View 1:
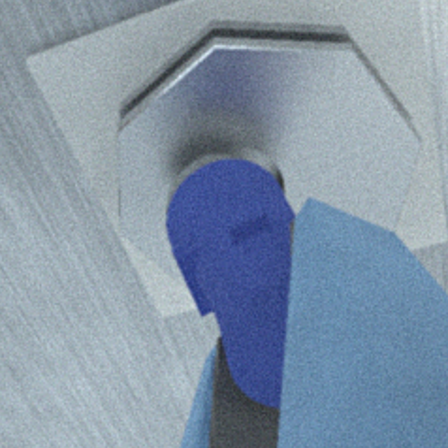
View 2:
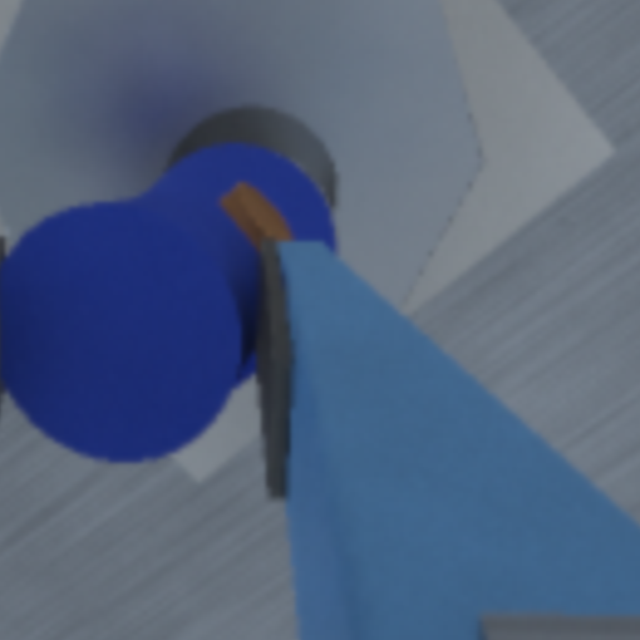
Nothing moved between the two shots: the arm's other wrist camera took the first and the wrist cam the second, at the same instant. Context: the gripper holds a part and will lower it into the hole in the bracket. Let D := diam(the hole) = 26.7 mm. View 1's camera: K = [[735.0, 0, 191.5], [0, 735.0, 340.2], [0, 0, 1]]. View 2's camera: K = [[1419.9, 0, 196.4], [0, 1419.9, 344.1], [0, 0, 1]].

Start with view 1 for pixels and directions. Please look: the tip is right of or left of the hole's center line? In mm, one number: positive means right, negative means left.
-3.8
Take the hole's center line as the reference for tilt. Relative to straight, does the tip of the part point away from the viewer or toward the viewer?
away
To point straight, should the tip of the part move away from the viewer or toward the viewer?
toward
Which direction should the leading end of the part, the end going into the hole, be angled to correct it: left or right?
right
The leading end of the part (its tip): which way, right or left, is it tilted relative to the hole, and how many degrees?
Left, 13°
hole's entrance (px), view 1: (231,193)
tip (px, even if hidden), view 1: (216,204)
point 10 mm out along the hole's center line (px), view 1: (233,218)
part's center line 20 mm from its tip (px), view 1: (239,238)
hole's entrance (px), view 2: (250,193)
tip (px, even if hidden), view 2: (252,233)
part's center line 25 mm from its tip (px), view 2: (207,266)
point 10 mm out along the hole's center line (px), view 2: (253,211)
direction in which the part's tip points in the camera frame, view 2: [0.28, -0.25, 0.93]
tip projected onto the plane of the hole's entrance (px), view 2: (250,221)
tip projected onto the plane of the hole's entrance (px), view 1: (215,189)
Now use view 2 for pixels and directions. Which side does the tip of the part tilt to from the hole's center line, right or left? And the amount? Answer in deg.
15° right
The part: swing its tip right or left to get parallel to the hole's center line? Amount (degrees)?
15° left
